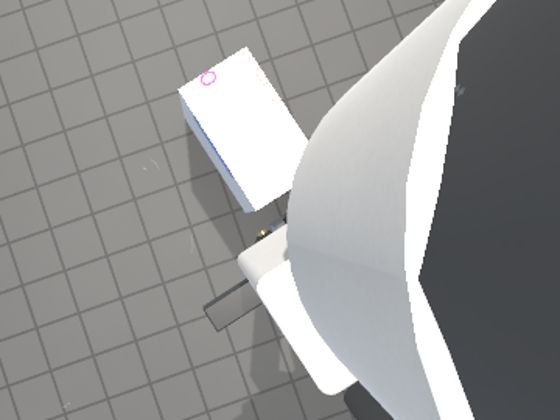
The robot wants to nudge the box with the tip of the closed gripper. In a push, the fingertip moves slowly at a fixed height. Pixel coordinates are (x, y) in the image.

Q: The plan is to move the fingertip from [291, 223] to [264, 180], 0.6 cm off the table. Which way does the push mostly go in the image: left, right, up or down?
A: up

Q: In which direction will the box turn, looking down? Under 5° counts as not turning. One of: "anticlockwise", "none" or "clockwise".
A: none
